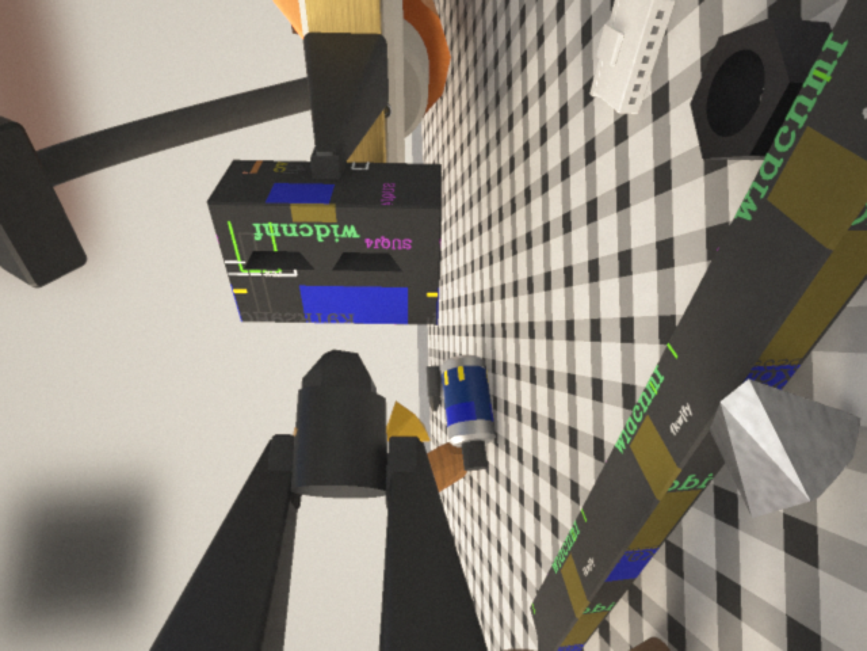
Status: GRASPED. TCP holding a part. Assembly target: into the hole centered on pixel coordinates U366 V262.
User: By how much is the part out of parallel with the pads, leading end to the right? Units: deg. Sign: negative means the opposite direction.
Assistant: -4.2
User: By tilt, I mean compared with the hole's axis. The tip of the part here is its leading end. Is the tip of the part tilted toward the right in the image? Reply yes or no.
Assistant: no
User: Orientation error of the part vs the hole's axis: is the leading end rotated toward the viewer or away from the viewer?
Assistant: Toward
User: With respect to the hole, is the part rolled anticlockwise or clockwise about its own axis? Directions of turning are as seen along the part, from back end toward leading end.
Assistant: Clockwise
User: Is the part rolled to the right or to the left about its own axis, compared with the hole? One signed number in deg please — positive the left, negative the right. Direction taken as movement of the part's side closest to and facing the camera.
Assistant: -22.7
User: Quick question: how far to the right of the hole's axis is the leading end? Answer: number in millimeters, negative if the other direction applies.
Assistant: -1.6
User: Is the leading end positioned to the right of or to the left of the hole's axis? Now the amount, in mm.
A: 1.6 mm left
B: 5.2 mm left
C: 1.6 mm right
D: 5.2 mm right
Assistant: A
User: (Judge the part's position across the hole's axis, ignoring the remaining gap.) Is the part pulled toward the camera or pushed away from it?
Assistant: pushed
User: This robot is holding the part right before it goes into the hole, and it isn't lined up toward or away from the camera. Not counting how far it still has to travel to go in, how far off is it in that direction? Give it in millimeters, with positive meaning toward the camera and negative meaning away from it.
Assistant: -9.3 mm
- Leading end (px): (344,353)
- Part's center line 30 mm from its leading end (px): (341,480)
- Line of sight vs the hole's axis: 35.7 degrees
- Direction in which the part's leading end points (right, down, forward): [-0.06, -0.85, 0.53]
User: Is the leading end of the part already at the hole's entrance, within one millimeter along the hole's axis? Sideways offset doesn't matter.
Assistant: No
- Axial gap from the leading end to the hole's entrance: 24.8 mm
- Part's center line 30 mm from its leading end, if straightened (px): (324,462)
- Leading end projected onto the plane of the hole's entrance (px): (355,288)
